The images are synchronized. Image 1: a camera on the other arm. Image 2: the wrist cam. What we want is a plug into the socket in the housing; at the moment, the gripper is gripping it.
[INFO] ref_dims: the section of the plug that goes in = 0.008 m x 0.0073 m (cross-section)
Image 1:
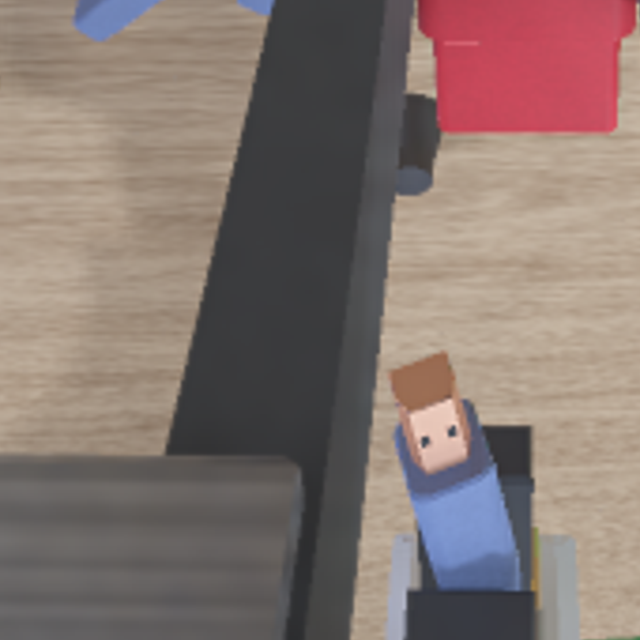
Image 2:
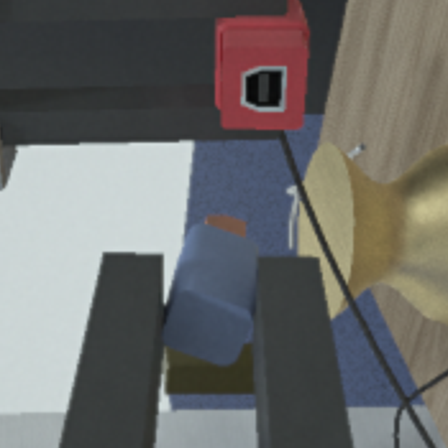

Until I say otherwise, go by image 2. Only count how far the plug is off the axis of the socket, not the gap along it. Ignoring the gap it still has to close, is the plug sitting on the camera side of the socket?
No

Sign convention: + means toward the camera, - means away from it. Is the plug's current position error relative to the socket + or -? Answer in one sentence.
The error is -.

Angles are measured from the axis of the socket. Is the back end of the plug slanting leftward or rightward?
It slants leftward.

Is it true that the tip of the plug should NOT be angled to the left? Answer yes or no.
no

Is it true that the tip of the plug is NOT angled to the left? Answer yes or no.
yes

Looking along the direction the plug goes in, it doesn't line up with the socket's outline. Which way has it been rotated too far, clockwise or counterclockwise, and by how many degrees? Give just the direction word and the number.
clockwise 19

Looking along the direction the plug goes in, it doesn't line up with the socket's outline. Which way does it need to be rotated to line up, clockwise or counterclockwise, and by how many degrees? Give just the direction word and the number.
counterclockwise 19

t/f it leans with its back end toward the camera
true

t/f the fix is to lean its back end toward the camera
false

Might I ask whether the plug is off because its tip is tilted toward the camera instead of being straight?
No

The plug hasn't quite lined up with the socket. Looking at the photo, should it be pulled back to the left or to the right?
It should be pulled back to the right.
